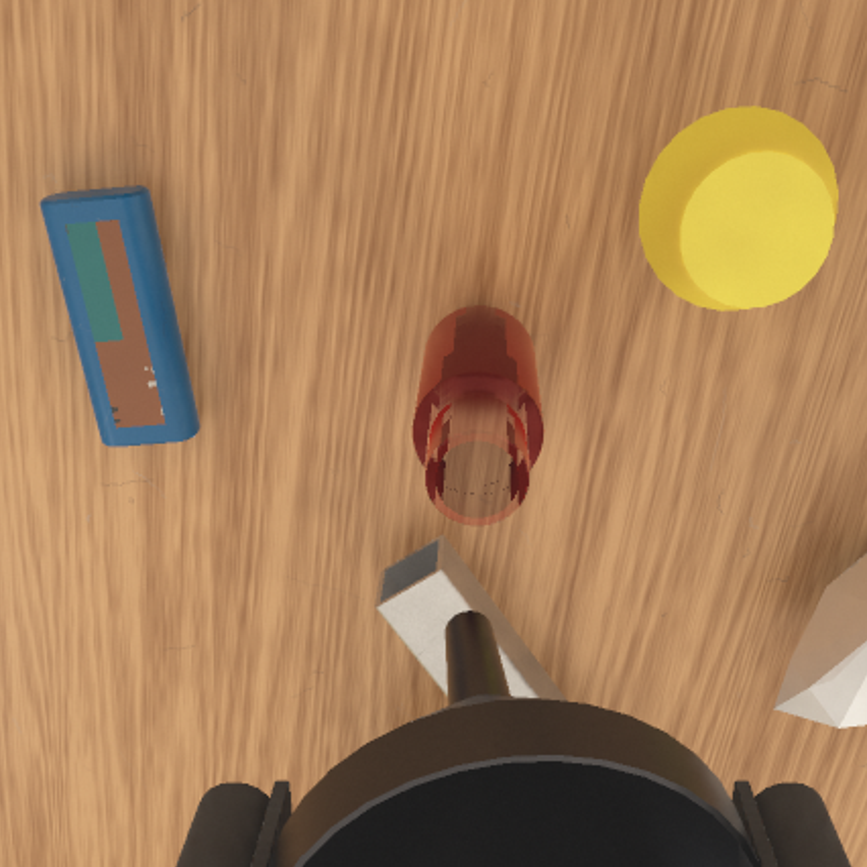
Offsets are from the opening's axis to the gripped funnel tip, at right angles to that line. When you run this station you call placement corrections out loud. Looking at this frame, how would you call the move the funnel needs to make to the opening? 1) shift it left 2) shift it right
2

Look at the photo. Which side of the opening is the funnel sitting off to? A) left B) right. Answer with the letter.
A

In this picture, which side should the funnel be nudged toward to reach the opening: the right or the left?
It should be nudged toward the right.

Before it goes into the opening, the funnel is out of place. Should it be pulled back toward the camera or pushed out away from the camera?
Pulled back

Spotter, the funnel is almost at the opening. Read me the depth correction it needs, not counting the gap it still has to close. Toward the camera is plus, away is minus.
+16.7 mm

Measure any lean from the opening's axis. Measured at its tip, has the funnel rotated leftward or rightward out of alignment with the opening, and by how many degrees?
Leftward, 6°
